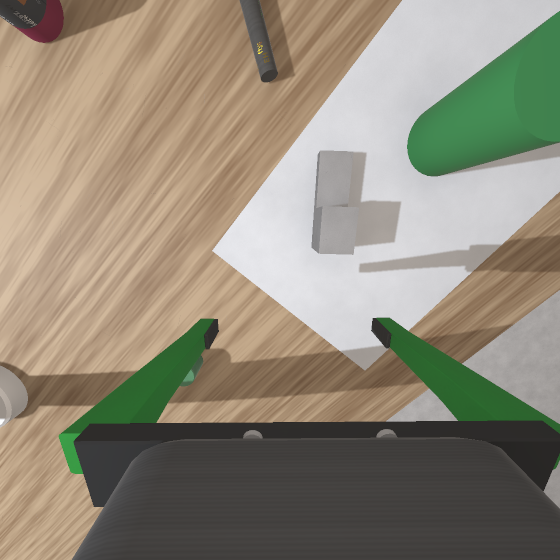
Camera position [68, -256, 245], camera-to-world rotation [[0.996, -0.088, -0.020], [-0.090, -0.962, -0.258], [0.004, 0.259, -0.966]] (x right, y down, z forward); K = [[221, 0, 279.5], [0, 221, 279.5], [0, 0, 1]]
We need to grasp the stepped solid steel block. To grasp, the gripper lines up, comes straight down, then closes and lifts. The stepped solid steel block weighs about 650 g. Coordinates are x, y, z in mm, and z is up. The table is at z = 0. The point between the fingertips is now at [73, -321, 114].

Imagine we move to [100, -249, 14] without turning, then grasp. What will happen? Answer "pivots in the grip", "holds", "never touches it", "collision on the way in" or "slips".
holds
